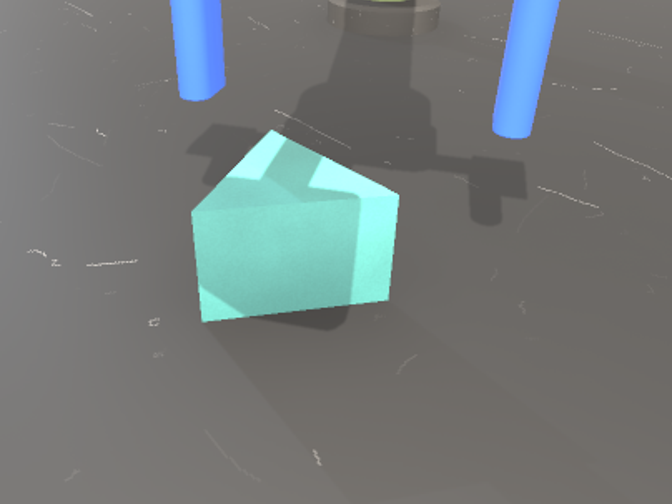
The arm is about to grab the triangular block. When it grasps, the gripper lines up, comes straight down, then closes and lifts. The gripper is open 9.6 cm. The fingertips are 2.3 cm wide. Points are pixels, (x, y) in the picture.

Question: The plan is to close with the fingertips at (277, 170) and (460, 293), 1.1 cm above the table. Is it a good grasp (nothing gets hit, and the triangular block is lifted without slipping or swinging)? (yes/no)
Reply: no
